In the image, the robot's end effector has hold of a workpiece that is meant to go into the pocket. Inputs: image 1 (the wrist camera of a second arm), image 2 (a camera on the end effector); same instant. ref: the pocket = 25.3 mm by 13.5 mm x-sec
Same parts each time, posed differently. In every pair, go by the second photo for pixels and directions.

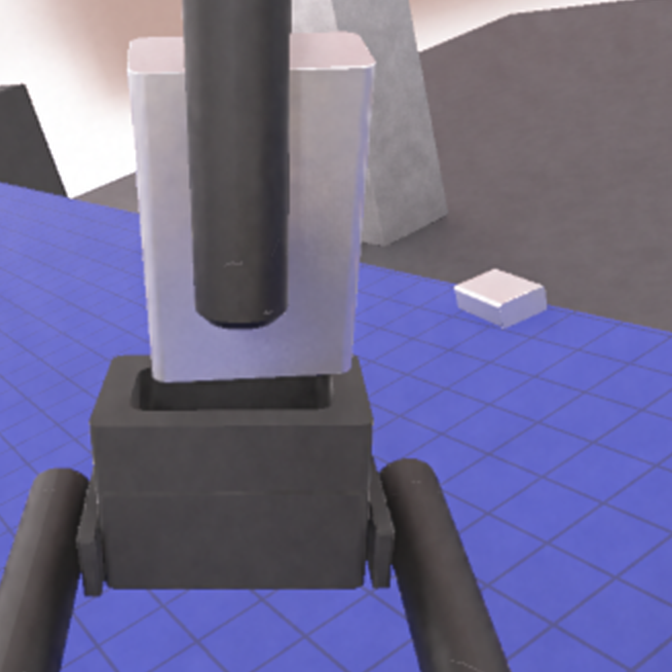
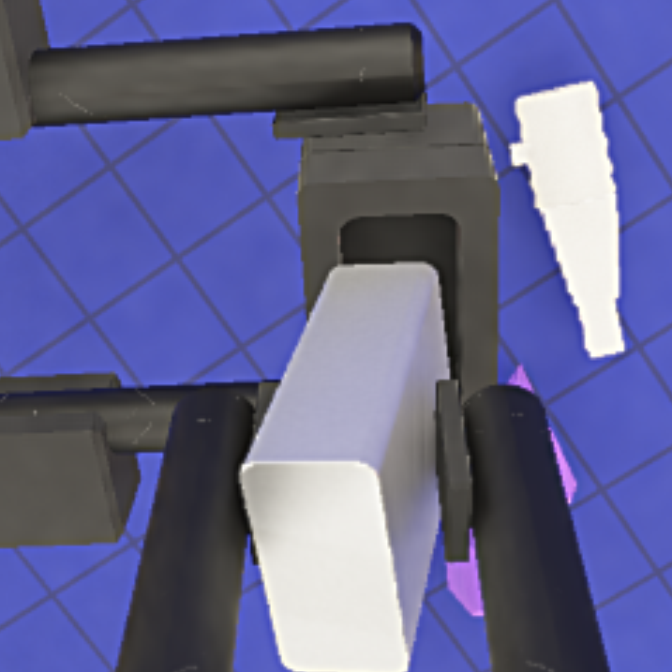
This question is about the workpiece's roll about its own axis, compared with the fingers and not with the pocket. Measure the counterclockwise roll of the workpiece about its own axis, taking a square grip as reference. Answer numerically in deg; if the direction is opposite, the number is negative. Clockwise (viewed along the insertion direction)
7
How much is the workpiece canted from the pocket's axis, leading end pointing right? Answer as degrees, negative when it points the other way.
11
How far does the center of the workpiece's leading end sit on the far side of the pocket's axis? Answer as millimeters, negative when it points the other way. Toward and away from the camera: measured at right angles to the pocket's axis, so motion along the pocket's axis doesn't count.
2.2
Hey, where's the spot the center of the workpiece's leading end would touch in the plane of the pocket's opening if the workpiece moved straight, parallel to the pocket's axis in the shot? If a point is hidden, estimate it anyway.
x=393, y=334

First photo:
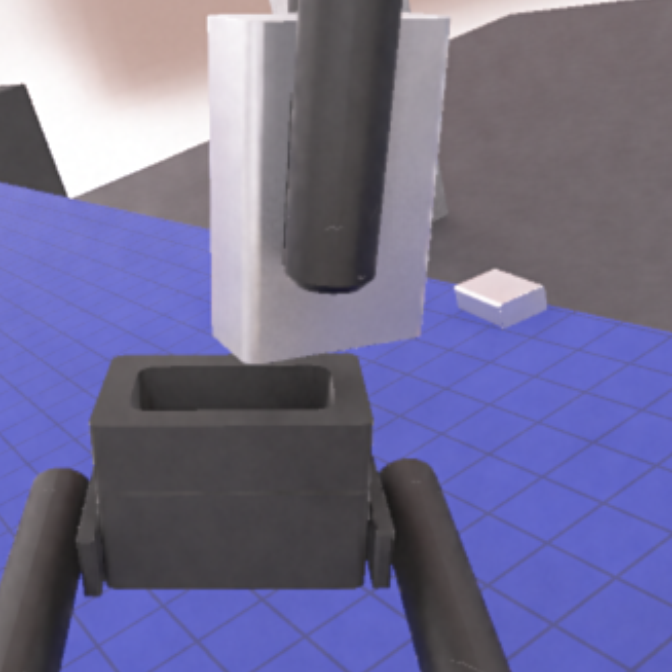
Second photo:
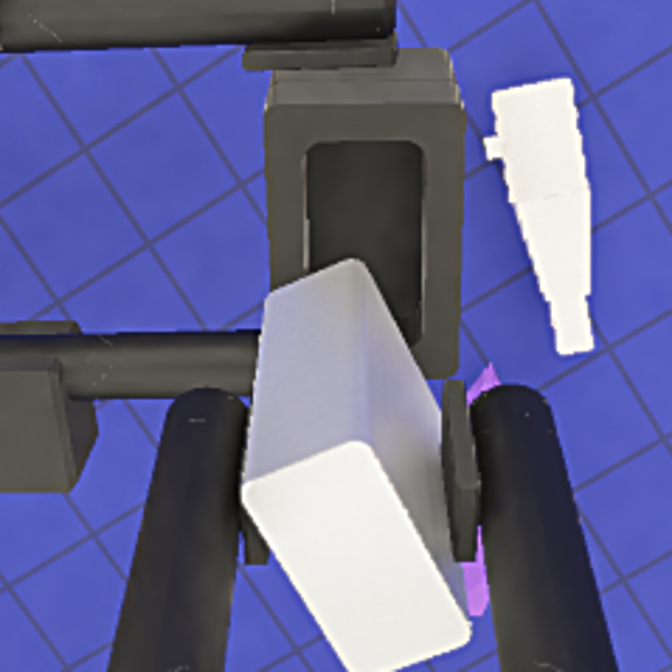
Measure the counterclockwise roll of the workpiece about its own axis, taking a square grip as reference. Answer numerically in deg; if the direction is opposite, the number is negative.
25
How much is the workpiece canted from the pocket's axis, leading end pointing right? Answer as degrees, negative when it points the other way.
0
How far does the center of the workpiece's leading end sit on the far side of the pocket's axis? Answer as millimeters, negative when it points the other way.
10.4
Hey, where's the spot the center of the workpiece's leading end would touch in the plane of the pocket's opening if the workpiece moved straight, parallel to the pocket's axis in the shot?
x=356, y=332

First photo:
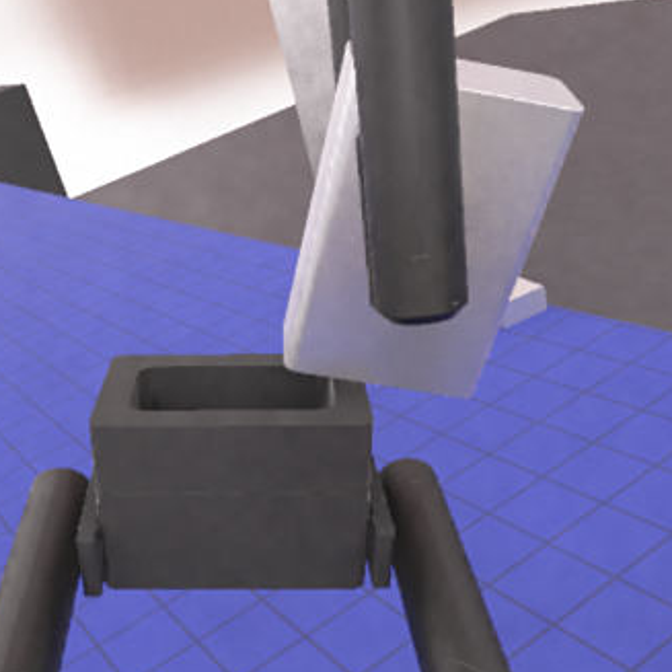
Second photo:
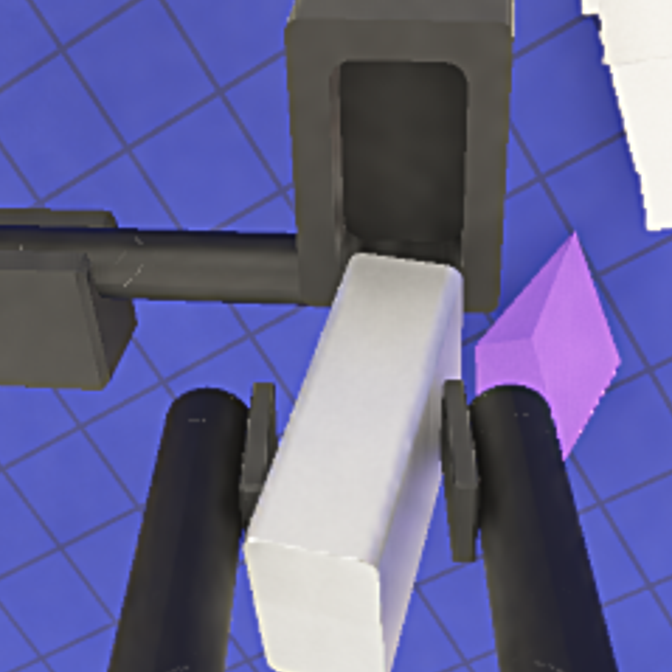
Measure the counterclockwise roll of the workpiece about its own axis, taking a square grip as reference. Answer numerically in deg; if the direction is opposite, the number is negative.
2
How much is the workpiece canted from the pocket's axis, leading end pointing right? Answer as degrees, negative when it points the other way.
8
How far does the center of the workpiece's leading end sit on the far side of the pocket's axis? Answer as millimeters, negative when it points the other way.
17.8
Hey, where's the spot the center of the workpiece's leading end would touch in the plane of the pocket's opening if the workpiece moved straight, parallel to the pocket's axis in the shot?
x=409, y=320

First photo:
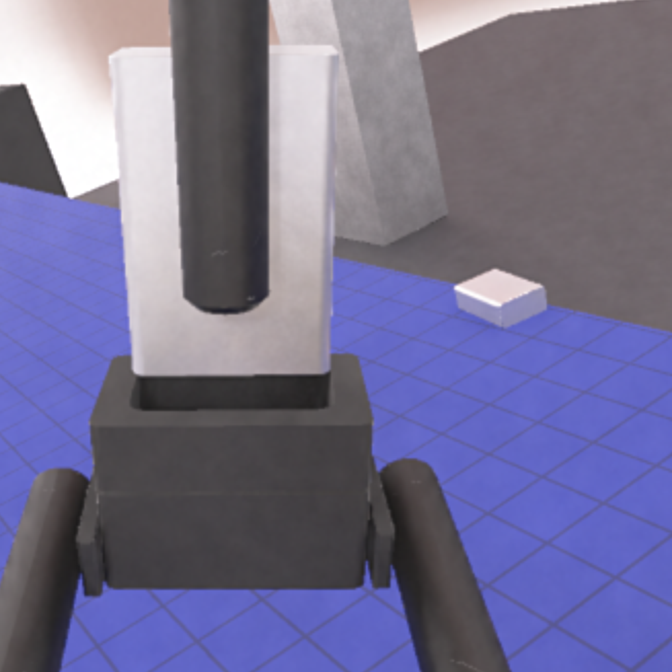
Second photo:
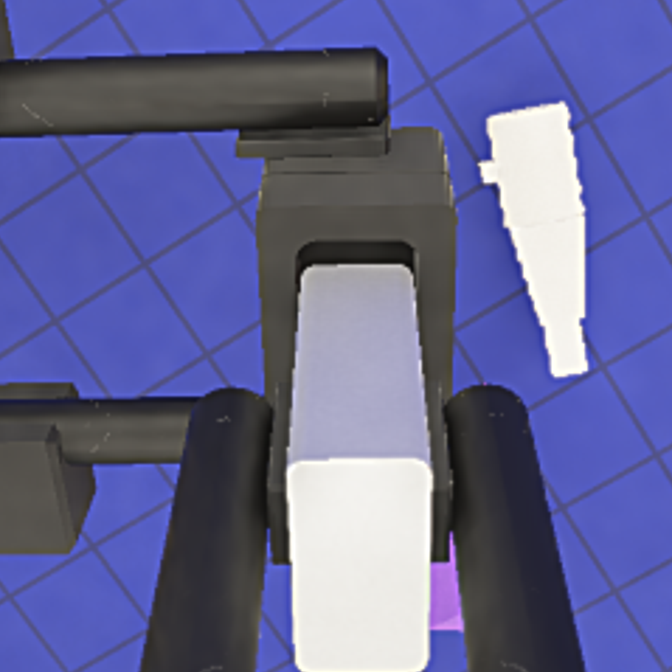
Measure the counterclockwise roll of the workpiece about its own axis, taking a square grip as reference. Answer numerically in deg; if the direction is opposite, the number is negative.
0
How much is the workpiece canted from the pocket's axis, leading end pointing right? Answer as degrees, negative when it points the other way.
0
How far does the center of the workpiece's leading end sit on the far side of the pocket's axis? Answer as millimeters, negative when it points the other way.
0.0
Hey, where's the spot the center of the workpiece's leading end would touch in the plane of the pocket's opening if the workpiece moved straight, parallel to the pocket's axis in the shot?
x=357, y=341
